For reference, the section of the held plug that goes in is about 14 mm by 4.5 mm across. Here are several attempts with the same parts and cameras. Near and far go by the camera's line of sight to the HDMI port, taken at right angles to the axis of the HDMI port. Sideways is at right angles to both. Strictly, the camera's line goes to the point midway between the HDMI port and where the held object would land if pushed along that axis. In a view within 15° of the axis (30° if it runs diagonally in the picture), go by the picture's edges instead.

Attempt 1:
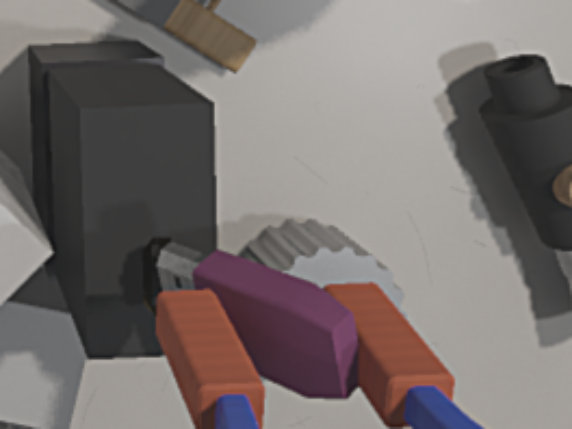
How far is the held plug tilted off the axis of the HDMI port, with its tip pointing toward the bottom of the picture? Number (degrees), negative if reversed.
+1
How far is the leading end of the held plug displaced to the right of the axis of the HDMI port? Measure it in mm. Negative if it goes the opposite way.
+0.3
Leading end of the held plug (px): (169, 283)

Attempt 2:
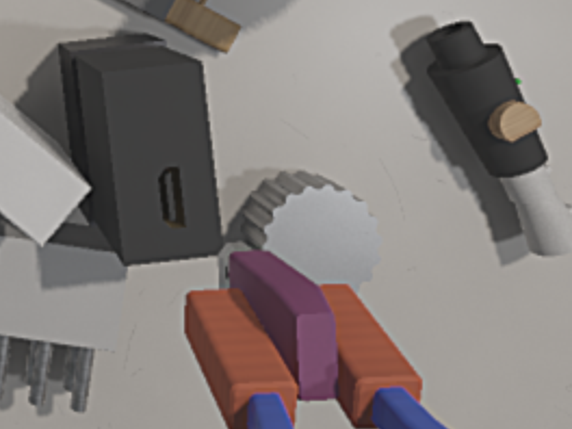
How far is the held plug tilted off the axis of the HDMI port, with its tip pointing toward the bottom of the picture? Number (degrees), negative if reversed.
+1
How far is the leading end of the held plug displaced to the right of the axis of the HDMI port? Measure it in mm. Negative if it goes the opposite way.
-4.9
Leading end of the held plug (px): (231, 281)

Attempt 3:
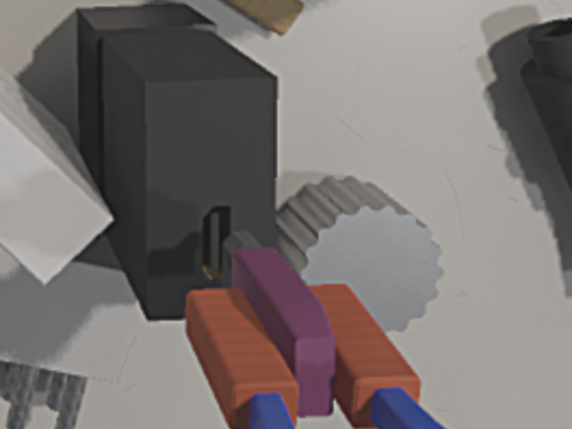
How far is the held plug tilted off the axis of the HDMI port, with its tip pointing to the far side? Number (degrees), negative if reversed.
0
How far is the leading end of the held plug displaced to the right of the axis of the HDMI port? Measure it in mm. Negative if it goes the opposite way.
0.0
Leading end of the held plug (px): (234, 268)

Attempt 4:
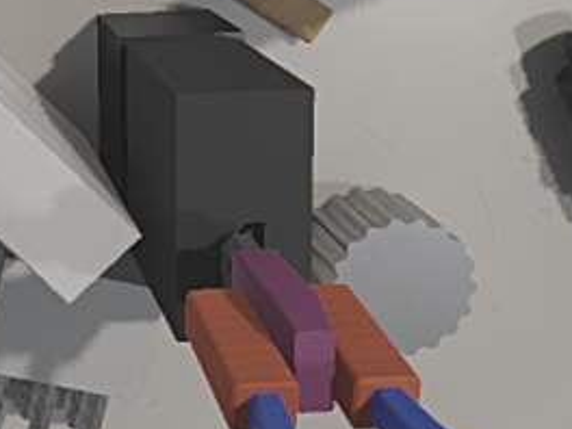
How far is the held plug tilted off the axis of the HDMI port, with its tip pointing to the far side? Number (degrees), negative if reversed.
+2
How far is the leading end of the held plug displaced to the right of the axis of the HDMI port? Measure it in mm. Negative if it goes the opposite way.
-3.3
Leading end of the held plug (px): (234, 272)

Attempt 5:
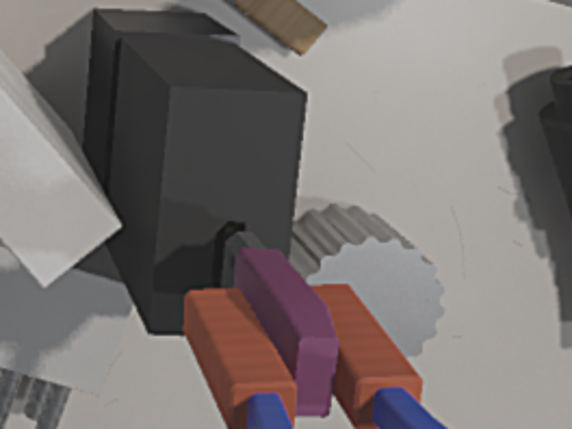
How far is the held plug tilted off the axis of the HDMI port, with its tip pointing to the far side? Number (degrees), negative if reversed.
0
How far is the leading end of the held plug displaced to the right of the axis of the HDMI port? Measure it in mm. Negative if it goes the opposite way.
+0.2
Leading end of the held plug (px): (234, 268)

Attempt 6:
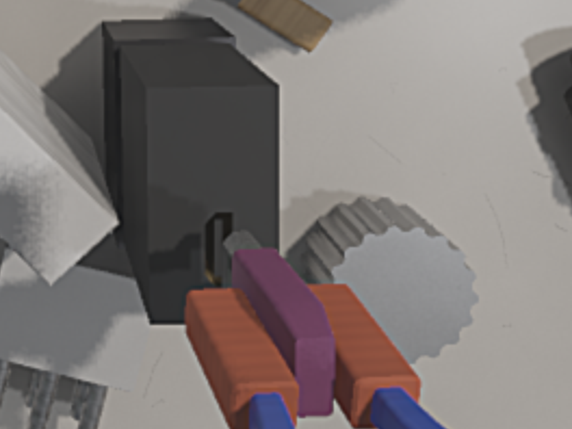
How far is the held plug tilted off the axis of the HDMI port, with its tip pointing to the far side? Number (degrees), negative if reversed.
-4
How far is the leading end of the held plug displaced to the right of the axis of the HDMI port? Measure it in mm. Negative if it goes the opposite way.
+0.8
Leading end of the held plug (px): (234, 268)

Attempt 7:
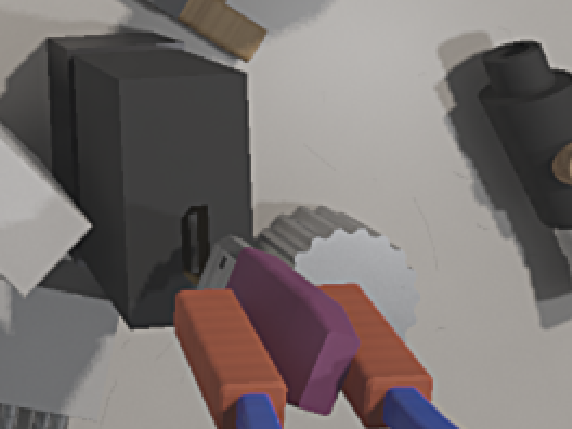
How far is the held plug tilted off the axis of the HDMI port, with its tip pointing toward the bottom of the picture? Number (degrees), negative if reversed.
-6
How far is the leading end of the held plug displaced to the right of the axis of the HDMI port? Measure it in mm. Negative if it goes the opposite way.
+0.3
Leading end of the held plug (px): (215, 271)

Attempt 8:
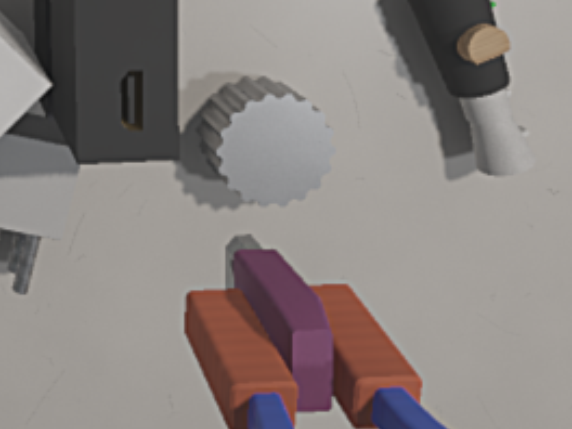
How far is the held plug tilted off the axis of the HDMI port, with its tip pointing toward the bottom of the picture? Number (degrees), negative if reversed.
+3
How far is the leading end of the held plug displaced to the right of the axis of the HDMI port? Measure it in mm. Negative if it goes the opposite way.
+5.5
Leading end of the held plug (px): (237, 272)
